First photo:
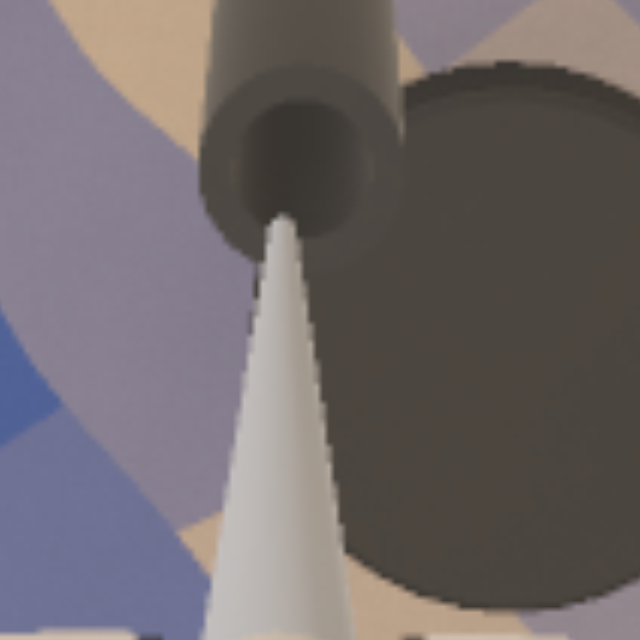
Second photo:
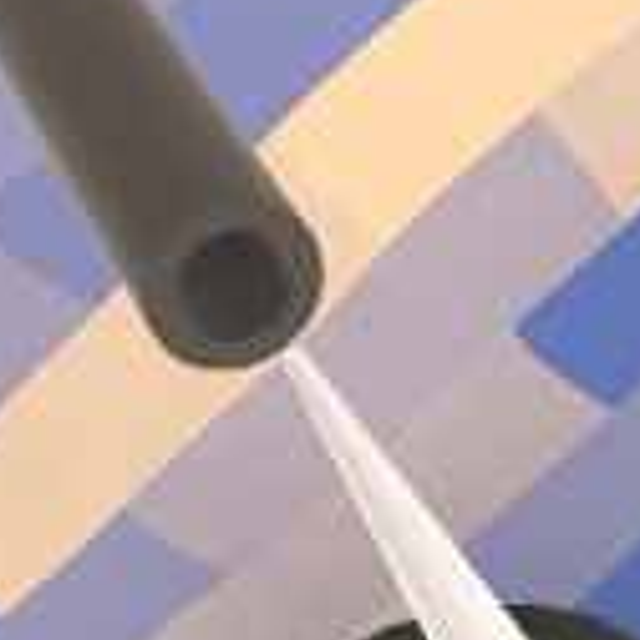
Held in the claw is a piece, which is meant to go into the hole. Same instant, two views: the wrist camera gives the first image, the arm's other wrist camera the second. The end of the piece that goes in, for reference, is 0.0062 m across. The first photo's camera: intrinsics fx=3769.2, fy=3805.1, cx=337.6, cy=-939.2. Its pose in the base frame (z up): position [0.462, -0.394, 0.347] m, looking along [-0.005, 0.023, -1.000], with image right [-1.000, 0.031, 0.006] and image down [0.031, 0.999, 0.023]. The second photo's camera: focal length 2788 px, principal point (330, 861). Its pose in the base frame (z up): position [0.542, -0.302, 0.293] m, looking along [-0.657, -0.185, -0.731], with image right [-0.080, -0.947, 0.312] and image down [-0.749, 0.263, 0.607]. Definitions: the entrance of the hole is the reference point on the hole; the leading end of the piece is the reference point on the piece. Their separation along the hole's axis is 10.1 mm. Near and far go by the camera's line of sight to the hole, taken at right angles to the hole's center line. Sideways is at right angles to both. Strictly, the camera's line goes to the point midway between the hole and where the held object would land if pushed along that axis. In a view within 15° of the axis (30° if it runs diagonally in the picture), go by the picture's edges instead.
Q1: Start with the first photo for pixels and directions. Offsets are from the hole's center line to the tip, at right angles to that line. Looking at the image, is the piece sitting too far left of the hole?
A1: Yes
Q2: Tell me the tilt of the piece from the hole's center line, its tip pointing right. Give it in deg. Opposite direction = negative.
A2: 0
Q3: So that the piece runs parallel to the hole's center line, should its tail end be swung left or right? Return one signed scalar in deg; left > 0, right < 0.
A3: 0
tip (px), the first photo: (282, 229)
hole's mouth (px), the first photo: (302, 169)
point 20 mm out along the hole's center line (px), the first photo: (300, 309)
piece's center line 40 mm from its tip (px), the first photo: (280, 585)
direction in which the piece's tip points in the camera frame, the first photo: [-0.01, -0.02, 1.00]
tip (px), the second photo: (293, 357)
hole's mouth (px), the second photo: (234, 287)
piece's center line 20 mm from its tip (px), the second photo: (421, 556)
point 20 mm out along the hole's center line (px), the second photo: (347, 466)
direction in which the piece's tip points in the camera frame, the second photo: [-0.31, -0.61, 0.73]
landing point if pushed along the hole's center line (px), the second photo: (238, 271)
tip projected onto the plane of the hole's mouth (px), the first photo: (284, 162)
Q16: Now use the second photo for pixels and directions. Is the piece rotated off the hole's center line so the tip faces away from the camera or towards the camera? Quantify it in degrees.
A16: 0°
